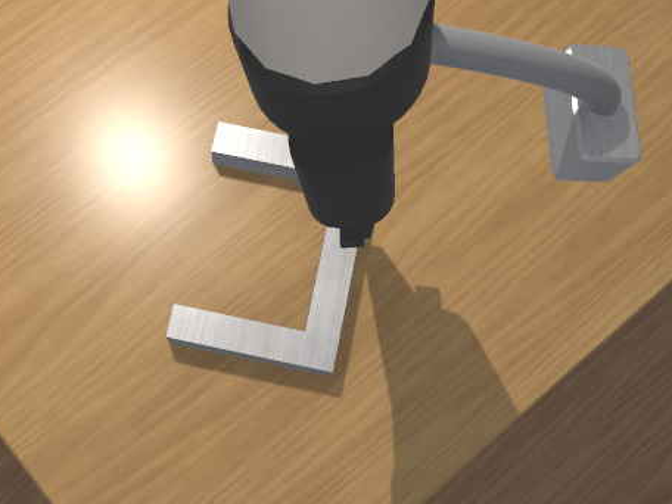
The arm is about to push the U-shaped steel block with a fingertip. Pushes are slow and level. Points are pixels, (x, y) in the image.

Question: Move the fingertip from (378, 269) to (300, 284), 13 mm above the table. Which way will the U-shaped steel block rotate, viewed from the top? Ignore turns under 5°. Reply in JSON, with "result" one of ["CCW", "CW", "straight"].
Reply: {"result": "CW"}
